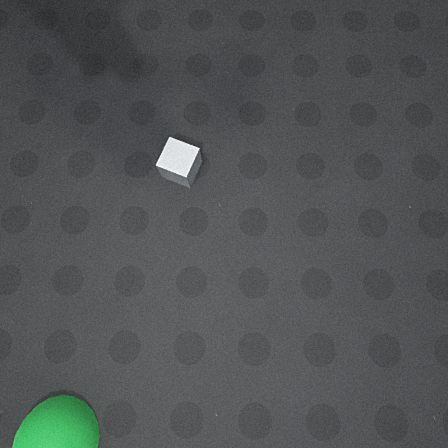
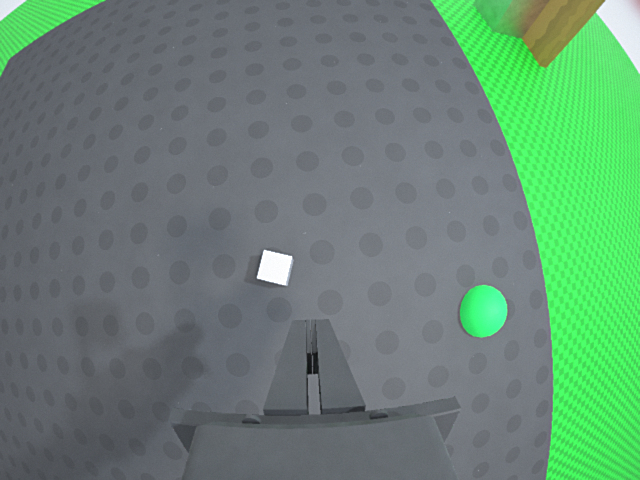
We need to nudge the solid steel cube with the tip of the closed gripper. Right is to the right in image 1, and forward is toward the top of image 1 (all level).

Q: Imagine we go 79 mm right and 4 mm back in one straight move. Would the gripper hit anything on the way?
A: No
